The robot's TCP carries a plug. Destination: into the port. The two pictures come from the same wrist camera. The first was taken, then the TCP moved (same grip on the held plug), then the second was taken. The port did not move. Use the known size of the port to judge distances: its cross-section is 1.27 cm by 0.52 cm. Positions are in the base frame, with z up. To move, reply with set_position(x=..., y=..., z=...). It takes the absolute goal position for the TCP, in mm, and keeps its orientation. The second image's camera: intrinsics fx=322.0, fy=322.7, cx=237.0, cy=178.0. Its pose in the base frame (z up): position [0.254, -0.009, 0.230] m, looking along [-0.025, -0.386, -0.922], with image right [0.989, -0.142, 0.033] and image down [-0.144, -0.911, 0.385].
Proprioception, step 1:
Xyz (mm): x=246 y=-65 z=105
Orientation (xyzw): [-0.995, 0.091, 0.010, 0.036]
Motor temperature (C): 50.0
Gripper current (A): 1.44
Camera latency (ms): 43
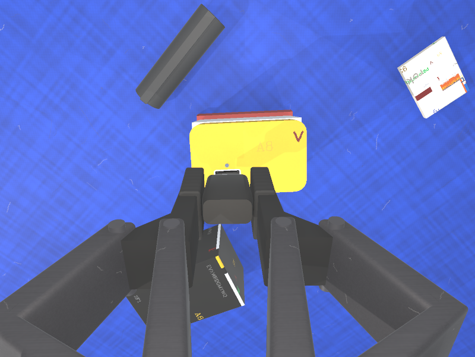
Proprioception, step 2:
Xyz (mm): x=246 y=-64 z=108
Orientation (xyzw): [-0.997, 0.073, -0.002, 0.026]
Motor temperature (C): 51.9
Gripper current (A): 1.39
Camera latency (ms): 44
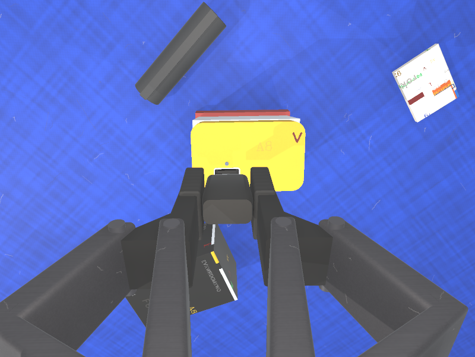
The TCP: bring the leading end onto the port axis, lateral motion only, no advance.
set_position(x=246, y=-64, z=108)
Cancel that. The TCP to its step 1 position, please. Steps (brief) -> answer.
Now at x=246 y=-64 z=108
Move by x=0 y=-1 z=-3
x: 246 + 0 = 246
y: -64 - 1 = -65
z: 108 - 3 = 105
So: set_position(x=246, y=-65, z=105)
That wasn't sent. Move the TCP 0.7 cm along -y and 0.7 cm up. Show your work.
Now at x=246 y=-64 z=108
Move by x=0 y=-7 z=7
x: 246 + 0 = 246
y: -64 - 7 = -71
z: 108 + 7 = 115
So: set_position(x=246, y=-71, z=115)
